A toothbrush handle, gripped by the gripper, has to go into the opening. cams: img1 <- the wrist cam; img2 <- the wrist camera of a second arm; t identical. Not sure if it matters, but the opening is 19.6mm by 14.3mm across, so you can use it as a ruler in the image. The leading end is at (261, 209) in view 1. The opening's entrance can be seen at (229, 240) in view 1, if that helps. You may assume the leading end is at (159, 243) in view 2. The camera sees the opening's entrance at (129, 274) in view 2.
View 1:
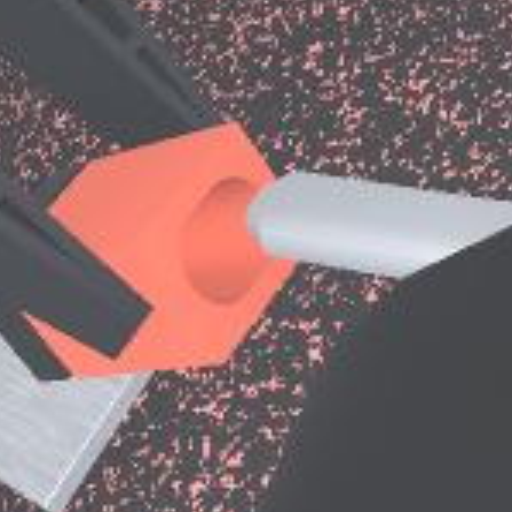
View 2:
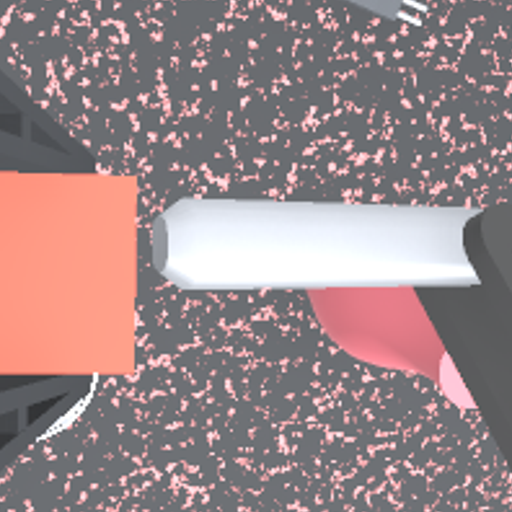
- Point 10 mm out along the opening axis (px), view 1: (277, 231)
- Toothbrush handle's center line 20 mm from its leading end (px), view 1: (385, 229)
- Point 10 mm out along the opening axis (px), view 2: (197, 275)
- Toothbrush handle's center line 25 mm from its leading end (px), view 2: (301, 245)
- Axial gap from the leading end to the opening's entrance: 4 mm
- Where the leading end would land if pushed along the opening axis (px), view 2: (130, 243)
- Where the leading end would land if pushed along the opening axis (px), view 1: (241, 213)
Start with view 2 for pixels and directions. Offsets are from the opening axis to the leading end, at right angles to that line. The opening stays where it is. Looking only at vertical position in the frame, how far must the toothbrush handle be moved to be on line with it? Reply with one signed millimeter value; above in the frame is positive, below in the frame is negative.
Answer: -5 mm
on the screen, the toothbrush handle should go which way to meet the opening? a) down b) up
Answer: a
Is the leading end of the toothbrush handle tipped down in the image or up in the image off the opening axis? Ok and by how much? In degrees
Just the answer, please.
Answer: 1° down
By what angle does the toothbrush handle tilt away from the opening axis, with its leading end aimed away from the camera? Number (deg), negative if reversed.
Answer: -21
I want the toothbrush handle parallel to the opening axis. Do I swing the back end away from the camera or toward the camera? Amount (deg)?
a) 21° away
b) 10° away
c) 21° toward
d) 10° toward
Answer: c
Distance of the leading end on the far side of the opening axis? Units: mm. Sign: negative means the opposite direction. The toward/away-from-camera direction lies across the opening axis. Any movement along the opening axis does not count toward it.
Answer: -1
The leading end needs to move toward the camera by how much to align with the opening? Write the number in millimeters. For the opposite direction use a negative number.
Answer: -1
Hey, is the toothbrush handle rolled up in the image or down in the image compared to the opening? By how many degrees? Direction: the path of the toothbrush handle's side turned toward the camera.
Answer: 0°
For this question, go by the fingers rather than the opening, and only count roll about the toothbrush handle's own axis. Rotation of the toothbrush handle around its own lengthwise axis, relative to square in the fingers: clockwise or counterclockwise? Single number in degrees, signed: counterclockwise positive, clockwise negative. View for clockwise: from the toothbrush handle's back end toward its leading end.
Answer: 20
